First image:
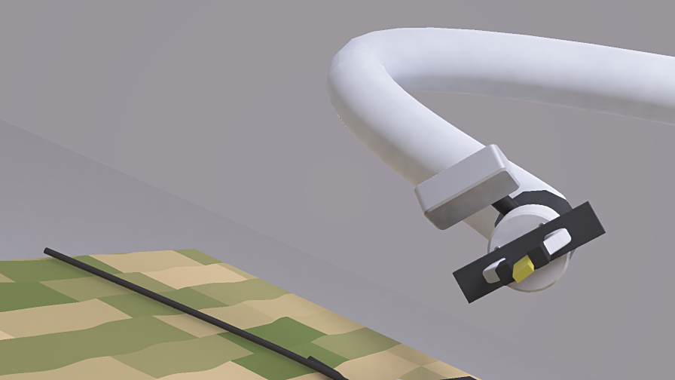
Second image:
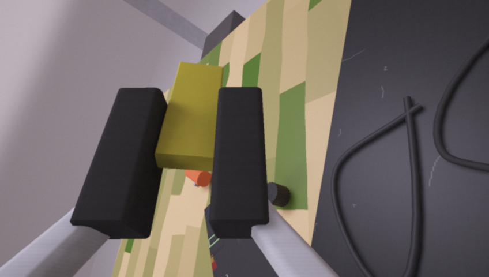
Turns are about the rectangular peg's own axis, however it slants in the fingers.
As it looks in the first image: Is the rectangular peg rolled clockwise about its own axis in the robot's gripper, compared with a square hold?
No
